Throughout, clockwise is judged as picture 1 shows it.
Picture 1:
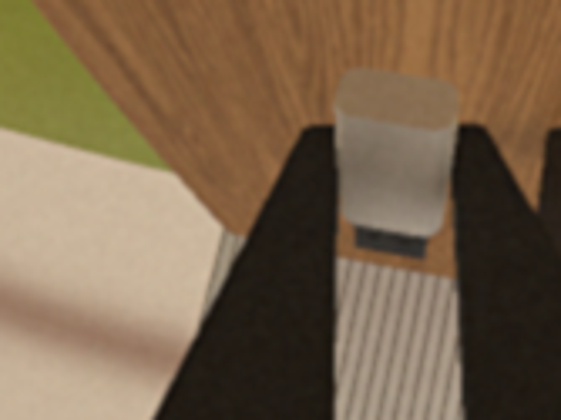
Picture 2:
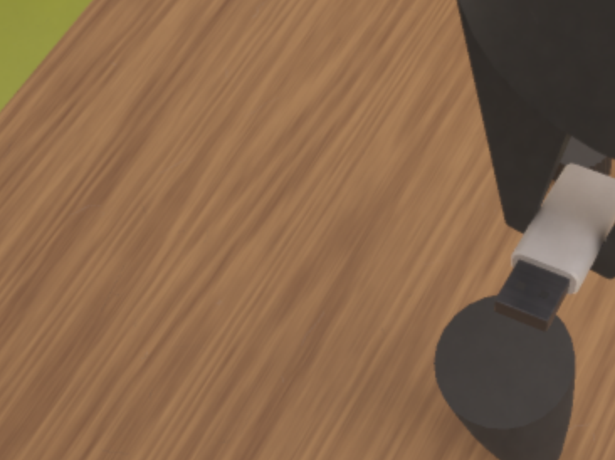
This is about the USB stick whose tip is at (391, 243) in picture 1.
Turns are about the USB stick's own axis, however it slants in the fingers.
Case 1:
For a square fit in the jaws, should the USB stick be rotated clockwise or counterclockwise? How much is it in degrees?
Counterclockwise, 12 degrees
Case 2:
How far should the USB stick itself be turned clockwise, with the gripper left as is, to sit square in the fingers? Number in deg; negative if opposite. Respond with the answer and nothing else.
-12
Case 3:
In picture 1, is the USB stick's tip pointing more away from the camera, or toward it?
Away
